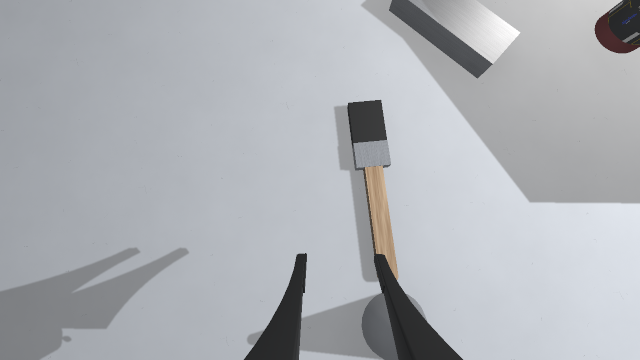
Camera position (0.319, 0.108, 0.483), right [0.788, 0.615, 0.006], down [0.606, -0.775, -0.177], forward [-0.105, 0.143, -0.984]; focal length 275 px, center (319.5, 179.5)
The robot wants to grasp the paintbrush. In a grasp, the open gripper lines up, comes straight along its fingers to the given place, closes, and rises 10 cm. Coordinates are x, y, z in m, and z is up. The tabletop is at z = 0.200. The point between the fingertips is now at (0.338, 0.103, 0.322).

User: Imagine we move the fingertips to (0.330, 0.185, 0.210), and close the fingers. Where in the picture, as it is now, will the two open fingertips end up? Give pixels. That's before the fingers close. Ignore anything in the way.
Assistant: (355, 175) and (392, 175)

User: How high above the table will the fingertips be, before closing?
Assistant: 0.010 m

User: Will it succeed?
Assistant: Yes.

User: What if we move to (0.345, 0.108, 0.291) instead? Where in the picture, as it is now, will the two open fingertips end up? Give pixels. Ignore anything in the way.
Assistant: (320, 252) and (376, 252)

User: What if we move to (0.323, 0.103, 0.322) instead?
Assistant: (285, 239) and (352, 239)
